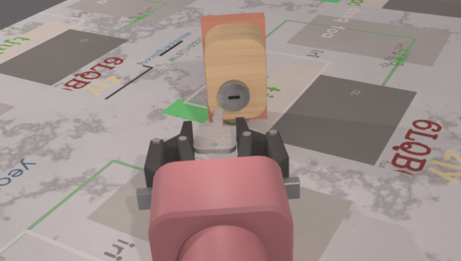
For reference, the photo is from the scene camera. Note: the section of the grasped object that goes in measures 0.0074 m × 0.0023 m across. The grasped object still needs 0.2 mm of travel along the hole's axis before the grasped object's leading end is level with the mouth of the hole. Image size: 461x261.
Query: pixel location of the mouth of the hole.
(234, 97)
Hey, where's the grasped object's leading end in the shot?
(218, 108)
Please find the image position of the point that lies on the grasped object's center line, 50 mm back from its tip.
(214, 149)
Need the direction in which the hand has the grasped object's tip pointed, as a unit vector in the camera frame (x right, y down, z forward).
[0.03, -0.53, 0.85]
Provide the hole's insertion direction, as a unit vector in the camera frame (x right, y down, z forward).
[-0.02, -0.53, 0.85]
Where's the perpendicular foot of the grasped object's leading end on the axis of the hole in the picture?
(234, 97)
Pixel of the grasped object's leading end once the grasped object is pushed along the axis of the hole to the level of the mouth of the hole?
(218, 108)
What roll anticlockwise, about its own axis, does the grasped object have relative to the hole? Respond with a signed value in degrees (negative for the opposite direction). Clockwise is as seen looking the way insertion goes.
0
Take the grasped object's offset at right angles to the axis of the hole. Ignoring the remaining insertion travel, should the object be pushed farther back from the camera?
No.
